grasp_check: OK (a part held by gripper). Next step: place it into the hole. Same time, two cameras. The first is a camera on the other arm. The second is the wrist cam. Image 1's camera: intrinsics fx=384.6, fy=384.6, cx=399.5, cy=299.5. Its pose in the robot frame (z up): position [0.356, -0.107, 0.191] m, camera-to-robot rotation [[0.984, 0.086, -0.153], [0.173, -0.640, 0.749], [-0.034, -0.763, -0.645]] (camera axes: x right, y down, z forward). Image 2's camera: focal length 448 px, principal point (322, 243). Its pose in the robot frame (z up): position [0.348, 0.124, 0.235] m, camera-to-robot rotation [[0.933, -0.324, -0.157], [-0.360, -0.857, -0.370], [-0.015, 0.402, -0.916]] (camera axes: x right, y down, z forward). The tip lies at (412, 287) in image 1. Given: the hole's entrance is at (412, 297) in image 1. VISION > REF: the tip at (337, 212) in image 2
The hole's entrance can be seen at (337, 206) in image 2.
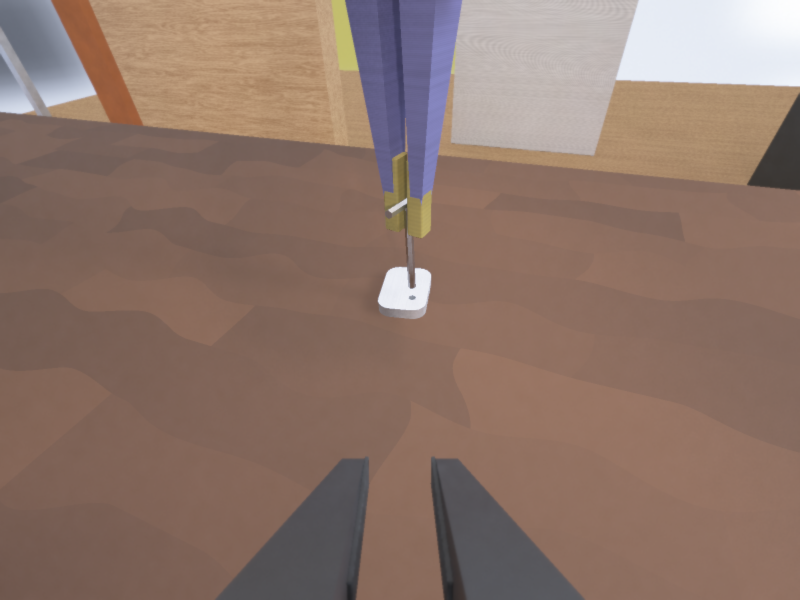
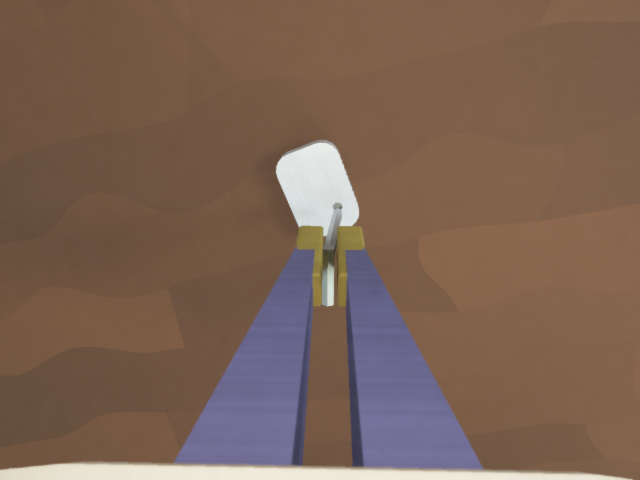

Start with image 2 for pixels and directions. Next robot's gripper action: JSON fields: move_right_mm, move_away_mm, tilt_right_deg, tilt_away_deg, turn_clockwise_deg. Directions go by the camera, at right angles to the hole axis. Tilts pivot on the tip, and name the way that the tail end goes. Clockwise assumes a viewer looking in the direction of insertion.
{"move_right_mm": 0.0, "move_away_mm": 0.0, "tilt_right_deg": 4, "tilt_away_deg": 5, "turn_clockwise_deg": -21}
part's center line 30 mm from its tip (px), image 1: (409, 239)
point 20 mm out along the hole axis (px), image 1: (411, 269)
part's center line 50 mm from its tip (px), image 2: (328, 254)
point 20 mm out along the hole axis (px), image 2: (338, 223)
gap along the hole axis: 7.7 mm
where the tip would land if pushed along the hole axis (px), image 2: (337, 207)
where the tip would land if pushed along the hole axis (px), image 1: (412, 297)
